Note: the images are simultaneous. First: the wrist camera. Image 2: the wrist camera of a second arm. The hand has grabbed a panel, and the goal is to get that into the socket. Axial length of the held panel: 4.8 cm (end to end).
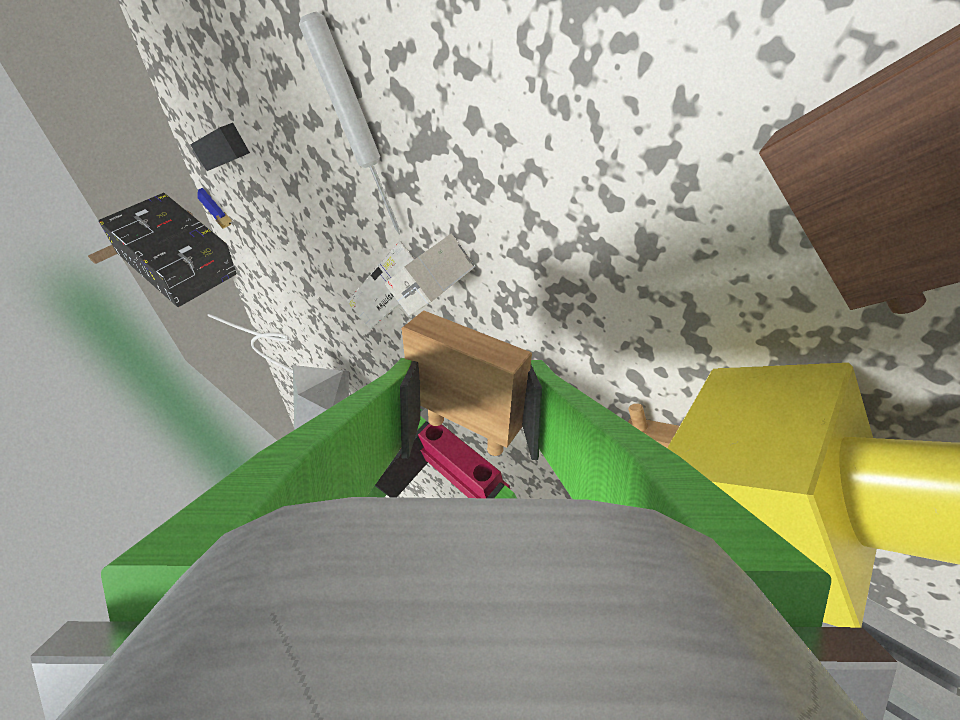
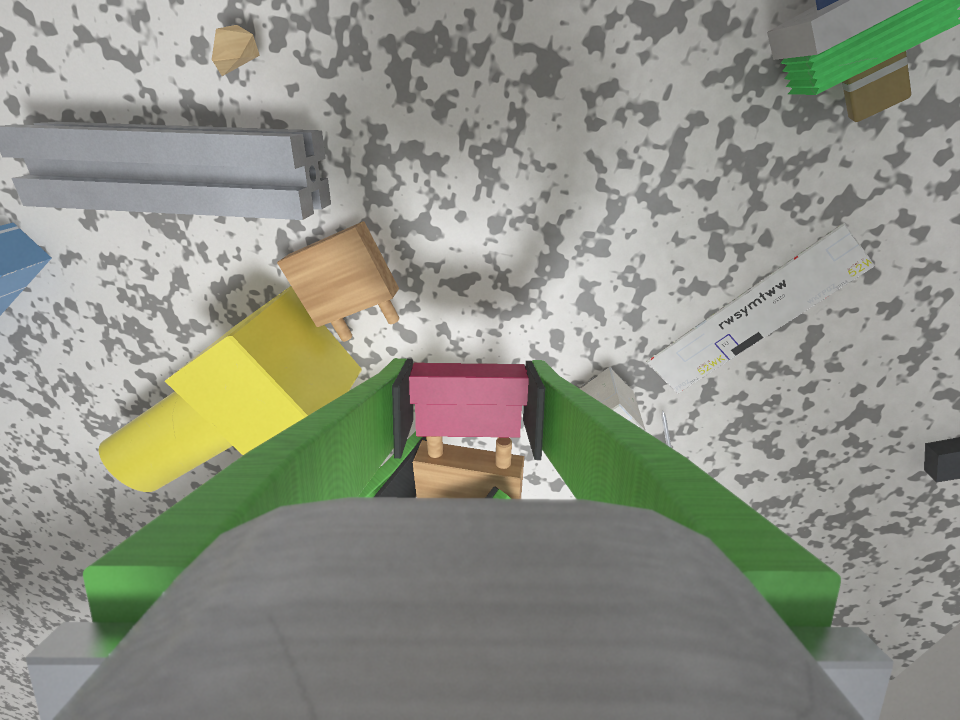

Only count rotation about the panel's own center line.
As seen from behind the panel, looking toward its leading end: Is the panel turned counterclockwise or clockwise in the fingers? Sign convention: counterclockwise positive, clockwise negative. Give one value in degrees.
-32
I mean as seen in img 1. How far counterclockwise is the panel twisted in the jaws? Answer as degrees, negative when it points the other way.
-32
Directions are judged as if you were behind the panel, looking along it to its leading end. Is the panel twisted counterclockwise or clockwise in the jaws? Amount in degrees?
clockwise, 32°
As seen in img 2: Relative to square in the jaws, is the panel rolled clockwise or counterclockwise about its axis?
counterclockwise
